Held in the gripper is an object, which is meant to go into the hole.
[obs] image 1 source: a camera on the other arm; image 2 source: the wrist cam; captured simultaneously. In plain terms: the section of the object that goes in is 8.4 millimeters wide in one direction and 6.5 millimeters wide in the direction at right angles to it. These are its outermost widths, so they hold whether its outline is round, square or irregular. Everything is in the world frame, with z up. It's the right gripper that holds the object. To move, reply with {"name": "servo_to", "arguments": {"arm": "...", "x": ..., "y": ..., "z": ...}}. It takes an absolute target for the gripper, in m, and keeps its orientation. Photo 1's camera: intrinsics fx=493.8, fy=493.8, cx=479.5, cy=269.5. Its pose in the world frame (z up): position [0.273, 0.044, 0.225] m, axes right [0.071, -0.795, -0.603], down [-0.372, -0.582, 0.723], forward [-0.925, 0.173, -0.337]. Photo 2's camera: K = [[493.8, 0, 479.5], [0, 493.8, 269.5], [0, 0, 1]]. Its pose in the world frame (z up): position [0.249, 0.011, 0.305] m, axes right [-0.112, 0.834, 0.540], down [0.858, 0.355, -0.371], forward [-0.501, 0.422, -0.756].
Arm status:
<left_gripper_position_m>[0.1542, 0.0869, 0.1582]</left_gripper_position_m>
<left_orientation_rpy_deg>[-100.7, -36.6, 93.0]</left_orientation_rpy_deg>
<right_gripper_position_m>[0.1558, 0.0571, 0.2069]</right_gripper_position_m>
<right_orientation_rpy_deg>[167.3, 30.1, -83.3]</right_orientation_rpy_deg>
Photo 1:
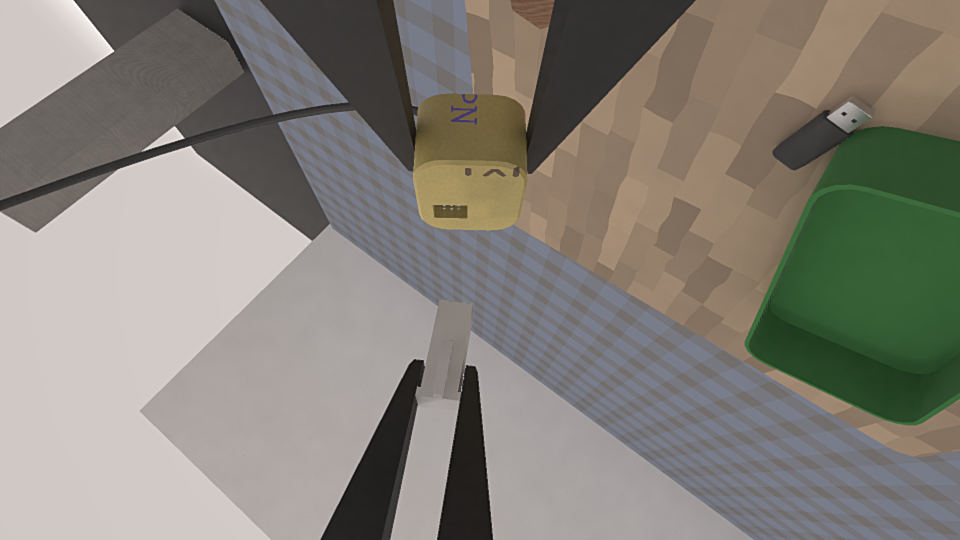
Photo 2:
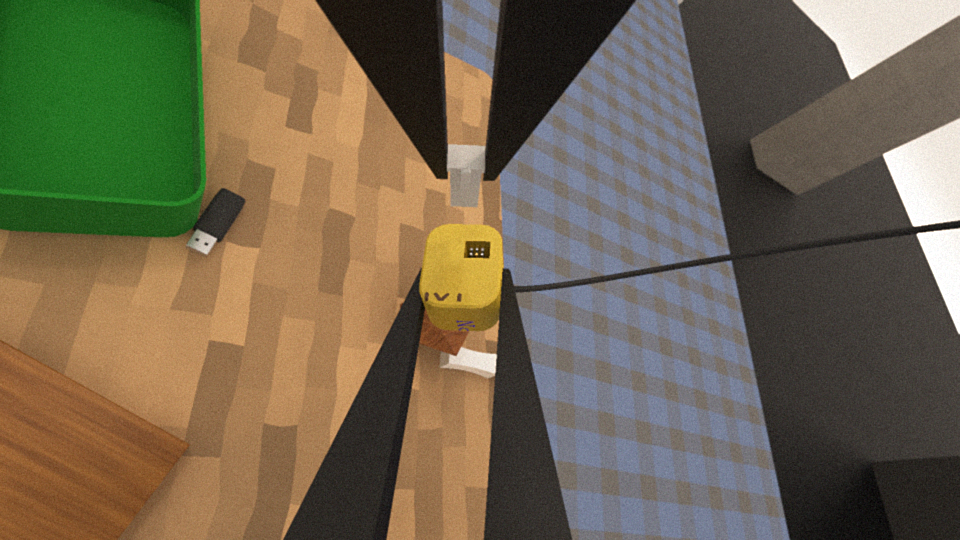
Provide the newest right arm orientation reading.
[167.3, 30.1, -83.3]

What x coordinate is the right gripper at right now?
0.1558
